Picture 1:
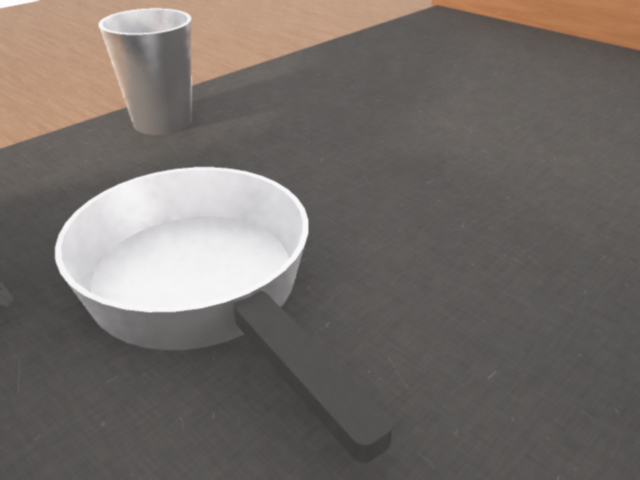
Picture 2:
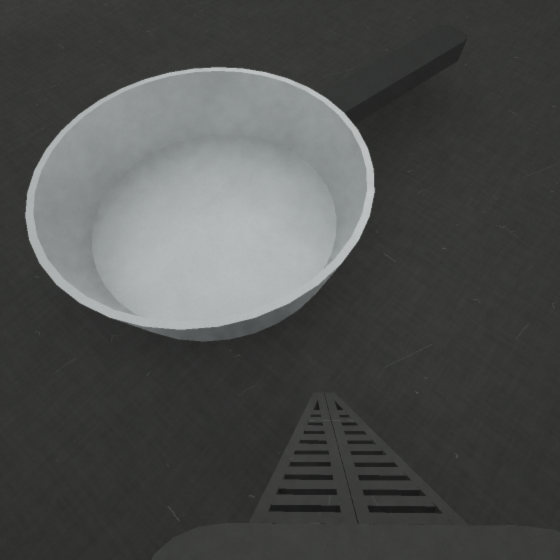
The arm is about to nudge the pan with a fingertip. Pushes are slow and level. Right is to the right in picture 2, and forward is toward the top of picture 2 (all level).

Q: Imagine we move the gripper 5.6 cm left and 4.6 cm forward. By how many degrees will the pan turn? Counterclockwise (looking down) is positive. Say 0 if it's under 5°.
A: -13

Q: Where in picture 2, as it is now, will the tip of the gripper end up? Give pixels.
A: [200, 301]

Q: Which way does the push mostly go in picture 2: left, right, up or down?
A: left

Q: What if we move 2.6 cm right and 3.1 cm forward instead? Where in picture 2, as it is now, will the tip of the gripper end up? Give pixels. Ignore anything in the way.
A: [377, 330]
